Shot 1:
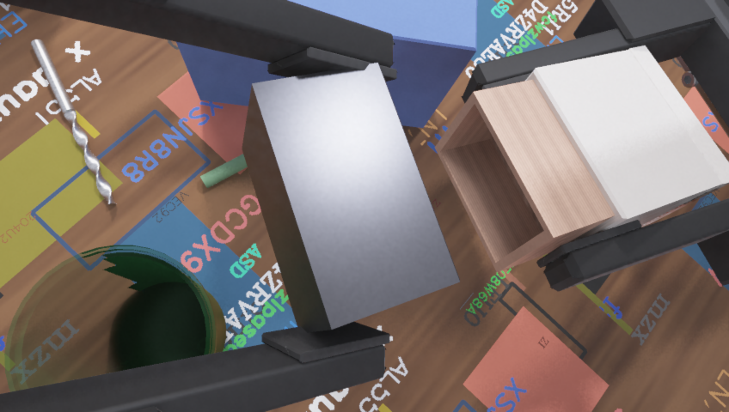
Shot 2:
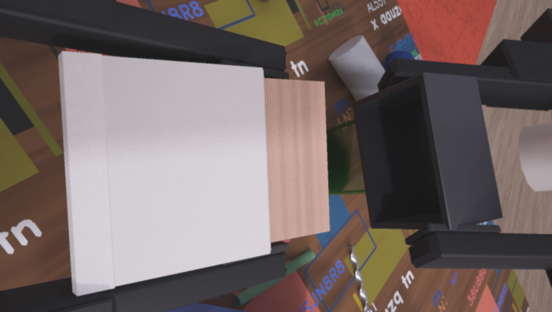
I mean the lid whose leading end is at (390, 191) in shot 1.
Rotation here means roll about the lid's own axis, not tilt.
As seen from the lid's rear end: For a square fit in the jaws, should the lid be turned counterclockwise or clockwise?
Clockwise
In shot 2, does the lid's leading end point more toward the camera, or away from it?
Toward
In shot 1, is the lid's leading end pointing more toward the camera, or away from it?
Away
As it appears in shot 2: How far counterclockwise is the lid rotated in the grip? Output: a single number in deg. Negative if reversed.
-17.1
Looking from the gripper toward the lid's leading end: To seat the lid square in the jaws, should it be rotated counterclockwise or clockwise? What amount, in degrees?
Clockwise, 17.1°
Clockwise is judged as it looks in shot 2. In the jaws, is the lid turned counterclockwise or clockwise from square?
Clockwise
